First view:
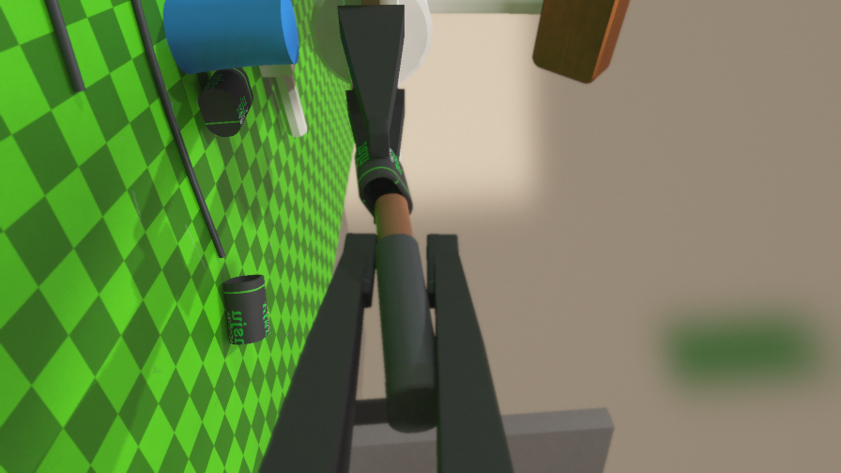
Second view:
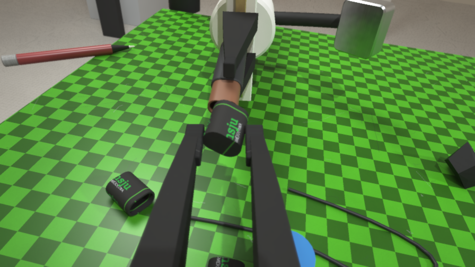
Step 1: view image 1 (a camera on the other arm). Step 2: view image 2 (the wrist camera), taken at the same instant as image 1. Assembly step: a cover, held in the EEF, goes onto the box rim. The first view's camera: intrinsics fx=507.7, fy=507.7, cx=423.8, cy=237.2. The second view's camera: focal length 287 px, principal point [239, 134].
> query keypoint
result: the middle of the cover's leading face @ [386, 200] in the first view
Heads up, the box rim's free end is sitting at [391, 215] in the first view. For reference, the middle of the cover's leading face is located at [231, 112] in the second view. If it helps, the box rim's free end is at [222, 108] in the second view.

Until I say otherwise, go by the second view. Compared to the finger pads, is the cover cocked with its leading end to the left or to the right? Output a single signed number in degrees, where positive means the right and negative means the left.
+10
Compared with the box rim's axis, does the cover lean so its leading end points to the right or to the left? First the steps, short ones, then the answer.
Leading end at [231, 112]
20 mm back along its center line: [224, 136]
If it were straight, that would be at [227, 135]
The difference has a component of 3.4 px to the left
At about 1.87 px/mm, that's 3.4 / 1.87 = 1.8 mm
Its tail end leans asin(1.8 / 20) = 5° that way, so its leading end points to the right
Answer: Right
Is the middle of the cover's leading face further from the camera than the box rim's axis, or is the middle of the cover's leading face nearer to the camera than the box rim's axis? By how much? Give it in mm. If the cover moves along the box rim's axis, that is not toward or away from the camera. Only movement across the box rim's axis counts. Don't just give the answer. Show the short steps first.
The second view: leading end at [231, 112], box rim at [222, 108]
The first view: leading end at [386, 200], box rim at [391, 215]
Let g be the gap along the axis, d the offset away from the second view's camera, and s the offset to the right in the second view
s ≈ 5.4 mm
In the second view it looks 1.3 mm out along the axis: 0.64 g + 0.77 d - 0.02 s = 1.3
In the first view it looks -1.1 mm across the axis (right is positive): -1.0 d - 0.07 s = -1.1
Solving: g = 1.3 mm, d = 0.7 mm
Answer: Further, 0.7 mm
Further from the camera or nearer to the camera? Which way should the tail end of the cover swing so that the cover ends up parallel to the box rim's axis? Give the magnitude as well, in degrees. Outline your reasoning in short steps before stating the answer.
If it were straight, the cover would be seen about 40° from end-on
It's seen about 43° from end-on
Its tail end leans 43 - 40 = 3° further from the camera, so its leading end points nearer to the camera
Answer: Nearer, 3 deg
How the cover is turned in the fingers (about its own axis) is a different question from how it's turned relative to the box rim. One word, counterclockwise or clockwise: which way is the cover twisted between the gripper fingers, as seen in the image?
clockwise
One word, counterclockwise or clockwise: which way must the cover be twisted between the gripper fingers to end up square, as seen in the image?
counterclockwise
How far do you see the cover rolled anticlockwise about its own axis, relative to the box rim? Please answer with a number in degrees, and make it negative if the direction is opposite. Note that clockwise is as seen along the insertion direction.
-29
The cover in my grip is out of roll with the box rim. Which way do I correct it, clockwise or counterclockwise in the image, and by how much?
Counterclockwise, by 29°.
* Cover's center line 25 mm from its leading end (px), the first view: [379, 166]
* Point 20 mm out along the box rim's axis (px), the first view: [387, 181]
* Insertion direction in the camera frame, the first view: [0.13, 0.65, -0.75]
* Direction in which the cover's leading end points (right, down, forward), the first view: [0.16, 0.57, -0.80]
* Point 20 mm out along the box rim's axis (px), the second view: [218, 131]
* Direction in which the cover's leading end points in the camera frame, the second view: [0.17, -0.71, 0.68]
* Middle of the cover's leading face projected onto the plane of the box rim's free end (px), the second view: [231, 110]
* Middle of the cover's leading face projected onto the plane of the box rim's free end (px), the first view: [386, 203]
